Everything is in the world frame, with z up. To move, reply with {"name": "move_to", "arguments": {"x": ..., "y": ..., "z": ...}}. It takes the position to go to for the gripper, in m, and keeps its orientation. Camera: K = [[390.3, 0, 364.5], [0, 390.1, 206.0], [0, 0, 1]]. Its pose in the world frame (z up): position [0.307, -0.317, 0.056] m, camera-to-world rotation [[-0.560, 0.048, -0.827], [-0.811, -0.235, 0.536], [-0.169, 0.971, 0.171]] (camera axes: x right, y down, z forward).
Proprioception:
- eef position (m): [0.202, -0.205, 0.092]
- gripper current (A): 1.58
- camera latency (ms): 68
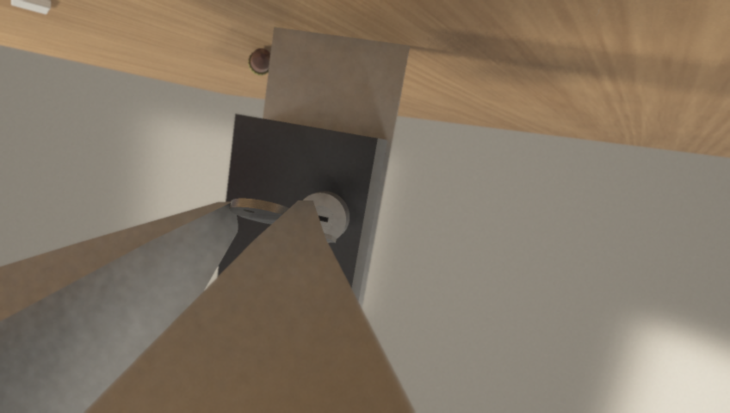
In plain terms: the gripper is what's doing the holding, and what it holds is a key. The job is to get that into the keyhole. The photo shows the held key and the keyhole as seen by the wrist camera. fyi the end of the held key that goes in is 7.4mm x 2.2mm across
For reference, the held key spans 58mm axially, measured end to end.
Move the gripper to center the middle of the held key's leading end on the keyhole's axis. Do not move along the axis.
{"name": "move_to", "arguments": {"x": 0.207, "y": -0.194, "z": 0.086}}
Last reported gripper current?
1.58 A
